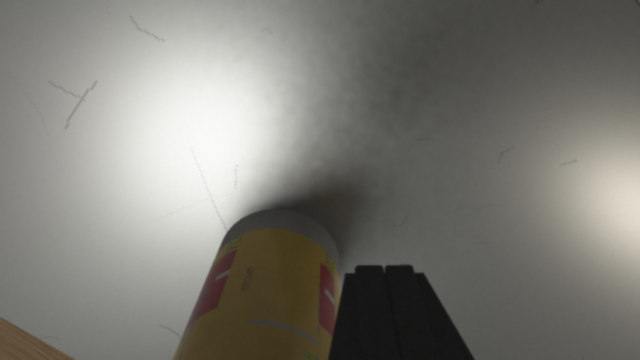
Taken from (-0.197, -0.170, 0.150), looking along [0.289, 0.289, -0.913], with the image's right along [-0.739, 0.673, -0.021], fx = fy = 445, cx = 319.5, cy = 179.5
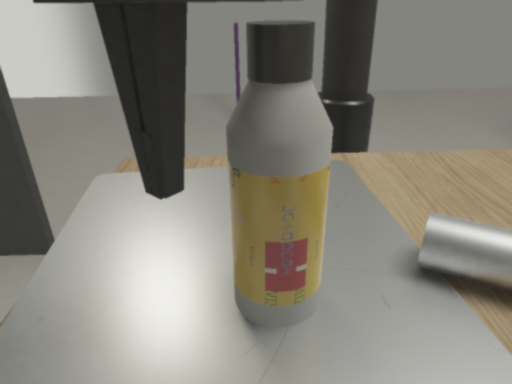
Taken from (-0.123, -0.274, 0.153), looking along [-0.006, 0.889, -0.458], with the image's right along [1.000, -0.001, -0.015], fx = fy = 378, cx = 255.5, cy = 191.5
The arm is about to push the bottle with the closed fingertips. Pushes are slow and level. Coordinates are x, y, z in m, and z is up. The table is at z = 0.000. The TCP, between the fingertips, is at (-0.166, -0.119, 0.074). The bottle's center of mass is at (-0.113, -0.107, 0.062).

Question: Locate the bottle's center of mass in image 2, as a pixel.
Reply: (277, 201)
